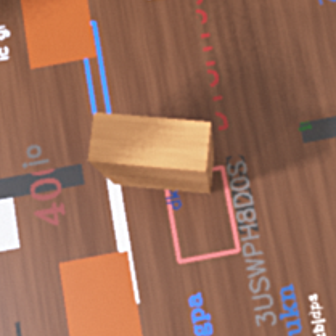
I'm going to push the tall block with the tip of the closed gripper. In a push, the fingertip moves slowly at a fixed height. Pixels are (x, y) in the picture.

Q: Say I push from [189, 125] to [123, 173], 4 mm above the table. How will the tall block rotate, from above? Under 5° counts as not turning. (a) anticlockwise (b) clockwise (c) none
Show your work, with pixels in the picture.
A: In the picture, it goes mostly left.
The center of mass is at [157, 156]. Projected to the push's height, it's at [163, 167].
The push's line passes above the center of mass.
Pushing left, above the center of mass, turns it counterclockwise.
Answer: a
